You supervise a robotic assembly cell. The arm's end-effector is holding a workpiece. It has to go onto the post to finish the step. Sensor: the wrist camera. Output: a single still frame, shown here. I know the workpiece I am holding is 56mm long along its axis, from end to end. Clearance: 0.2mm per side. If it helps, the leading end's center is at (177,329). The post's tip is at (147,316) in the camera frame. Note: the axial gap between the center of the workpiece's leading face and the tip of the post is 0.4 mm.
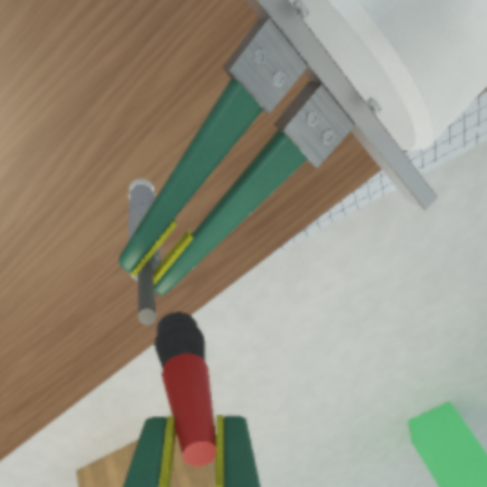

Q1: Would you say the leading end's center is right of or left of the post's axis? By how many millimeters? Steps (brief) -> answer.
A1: Leading end at (177,329), post at (147,316)
Gap along the axis ≈ 0.4 mm
Pushed straight on, it lands at (177,328)
Its miss has a component of 28.7 px right
Scale that way ≈ 3.15 px/mm
Offset = 28.7 / 3.15 = 9.1 mm
So: 9.1 mm right
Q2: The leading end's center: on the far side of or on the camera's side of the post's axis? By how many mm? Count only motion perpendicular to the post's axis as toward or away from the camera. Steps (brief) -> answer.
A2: Leading end at (177,329), post at (147,316)
Gap along the axis ≈ 0.4 mm
Pushed straight on, it lands at (177,328)
Its miss has a component of 14.2 px away from the camera
Scale that way ≈ 2.74 px/mm
Offset = 14.2 / 2.74 = 5.2 mm
So: 5.2 mm to the far side
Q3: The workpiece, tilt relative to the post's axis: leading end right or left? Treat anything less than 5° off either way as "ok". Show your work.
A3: Leading end at (177,329)
50 mm back along its center line: (197,438)
If it were straight, that would be at (191,435)
The difference has a component of 6.1 px right
At about 4.05 px/mm, that's 6.1 / 4.05 = 1.5 mm
Its tail end leans asin(1.5 / 50) = 2° that way, so its leading end points left
So: ok
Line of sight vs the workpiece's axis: 33°
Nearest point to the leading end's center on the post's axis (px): (147,317)
